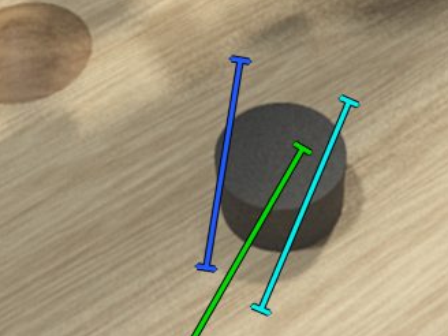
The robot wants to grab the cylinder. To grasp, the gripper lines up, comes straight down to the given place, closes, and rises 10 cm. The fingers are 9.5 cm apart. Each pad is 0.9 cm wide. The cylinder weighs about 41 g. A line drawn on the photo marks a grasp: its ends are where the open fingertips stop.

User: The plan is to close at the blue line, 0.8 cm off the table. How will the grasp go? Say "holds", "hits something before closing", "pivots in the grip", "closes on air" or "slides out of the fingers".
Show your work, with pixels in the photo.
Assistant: Open fingertips: (206, 267) and (240, 60)
Way in: clear.
The fingers overlap it by 2.1 cm from their tips.
They meet a corner or a slope.
That's too steep for friction to hold.
Answer: slides out of the fingers
